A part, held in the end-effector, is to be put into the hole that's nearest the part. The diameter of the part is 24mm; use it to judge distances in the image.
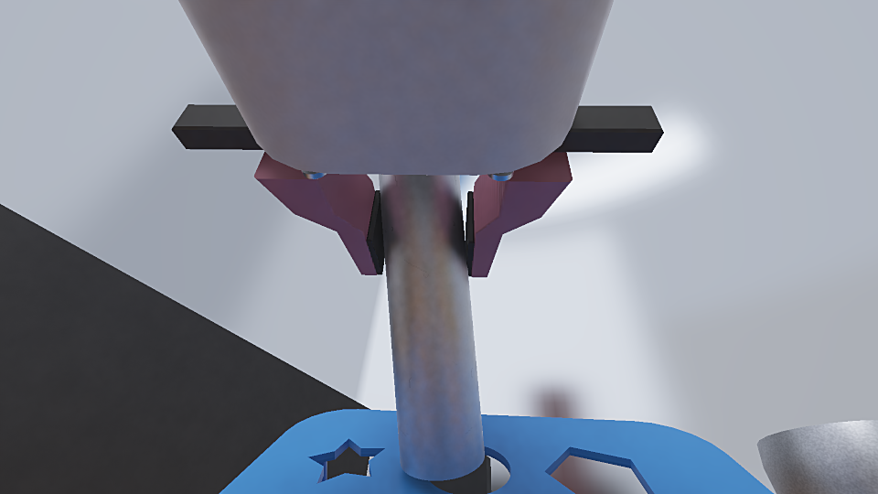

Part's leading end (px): [442, 456]
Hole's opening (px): [467, 466]
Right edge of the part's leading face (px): [484, 453]
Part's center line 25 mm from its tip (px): [435, 366]
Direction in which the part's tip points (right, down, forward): [0.09, 0.99, -0.07]
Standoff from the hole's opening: 2.8 mm
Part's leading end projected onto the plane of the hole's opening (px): [442, 466]
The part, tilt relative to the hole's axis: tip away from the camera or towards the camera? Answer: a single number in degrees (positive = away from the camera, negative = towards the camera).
-4
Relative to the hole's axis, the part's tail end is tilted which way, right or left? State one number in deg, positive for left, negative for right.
+4
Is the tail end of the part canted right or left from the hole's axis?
Left
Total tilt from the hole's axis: 6 degrees
